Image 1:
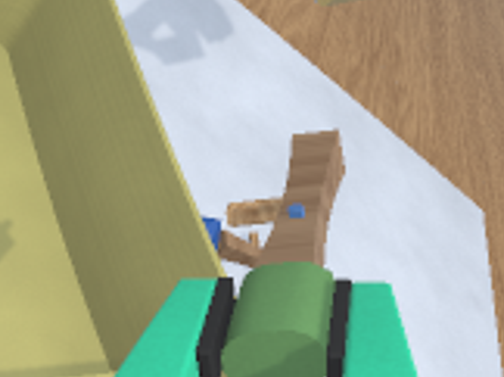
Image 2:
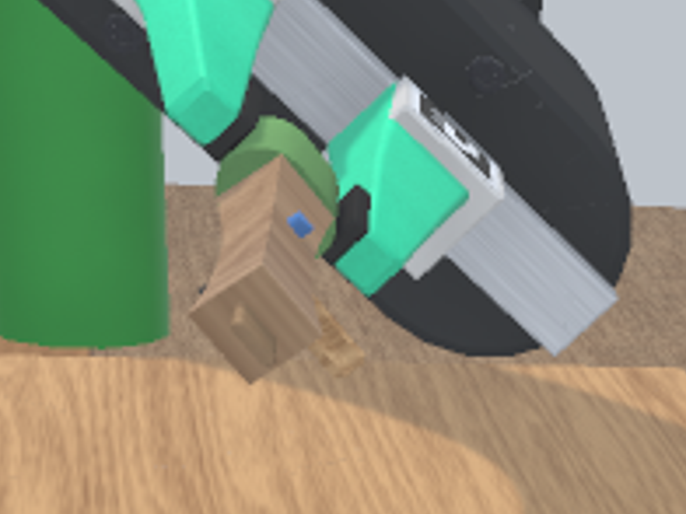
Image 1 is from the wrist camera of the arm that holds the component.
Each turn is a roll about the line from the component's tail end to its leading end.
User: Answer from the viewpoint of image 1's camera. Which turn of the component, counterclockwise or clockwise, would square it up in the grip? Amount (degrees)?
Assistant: Clockwise, 8°

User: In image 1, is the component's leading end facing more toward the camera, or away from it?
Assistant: Away

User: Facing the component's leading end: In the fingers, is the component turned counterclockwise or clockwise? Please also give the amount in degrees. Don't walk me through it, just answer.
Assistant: Clockwise, 8°
